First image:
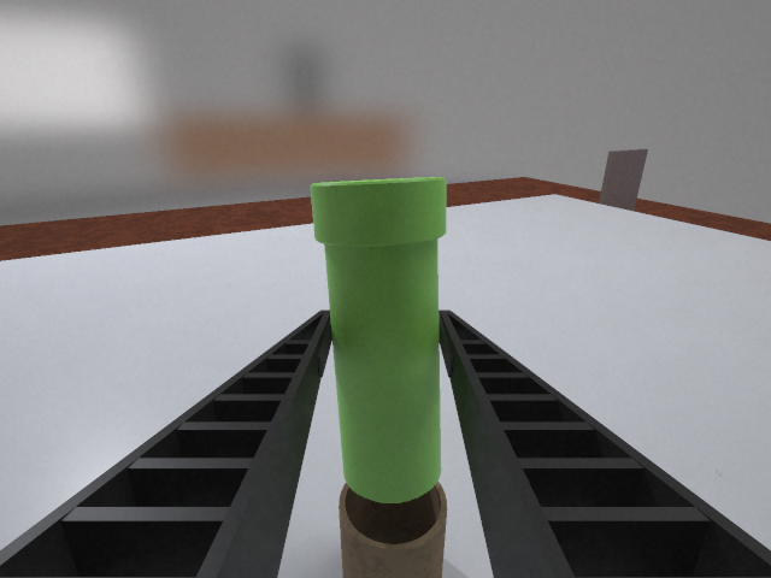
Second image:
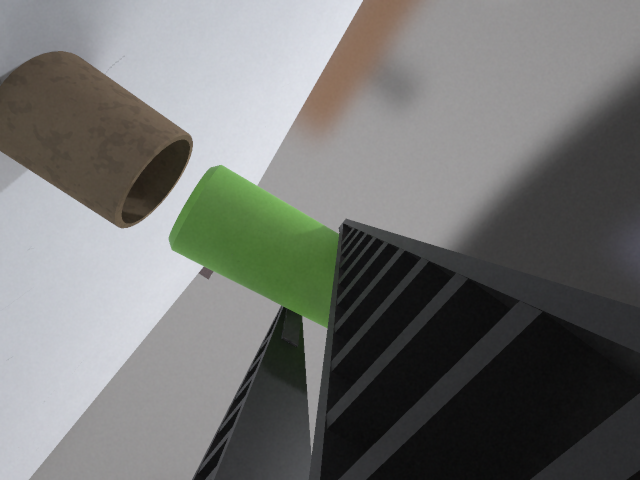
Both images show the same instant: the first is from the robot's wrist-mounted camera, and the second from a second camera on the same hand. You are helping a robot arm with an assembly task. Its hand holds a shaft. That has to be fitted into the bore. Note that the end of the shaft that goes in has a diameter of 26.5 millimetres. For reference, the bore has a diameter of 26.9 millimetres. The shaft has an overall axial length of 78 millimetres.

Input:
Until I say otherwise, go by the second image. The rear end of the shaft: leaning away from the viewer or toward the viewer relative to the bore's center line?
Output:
away

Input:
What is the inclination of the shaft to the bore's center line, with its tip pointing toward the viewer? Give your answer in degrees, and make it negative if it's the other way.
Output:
7

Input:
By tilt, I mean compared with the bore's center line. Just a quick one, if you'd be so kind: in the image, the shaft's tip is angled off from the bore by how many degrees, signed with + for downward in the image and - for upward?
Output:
+6°

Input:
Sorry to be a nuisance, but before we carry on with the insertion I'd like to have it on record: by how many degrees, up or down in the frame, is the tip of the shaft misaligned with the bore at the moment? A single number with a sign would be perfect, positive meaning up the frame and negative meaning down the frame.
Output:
-6°
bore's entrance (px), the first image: (392, 499)
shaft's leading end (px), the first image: (392, 473)
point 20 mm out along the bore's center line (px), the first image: (393, 444)
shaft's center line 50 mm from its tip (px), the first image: (383, 297)
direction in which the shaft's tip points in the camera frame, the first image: [0.05, 0.97, 0.26]
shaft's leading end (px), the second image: (190, 203)
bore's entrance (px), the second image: (158, 182)
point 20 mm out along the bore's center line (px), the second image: (222, 225)
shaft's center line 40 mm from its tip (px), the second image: (315, 271)
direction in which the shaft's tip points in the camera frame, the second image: [-0.84, -0.48, -0.25]
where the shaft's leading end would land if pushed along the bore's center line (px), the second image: (158, 181)
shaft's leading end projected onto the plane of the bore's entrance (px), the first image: (392, 499)
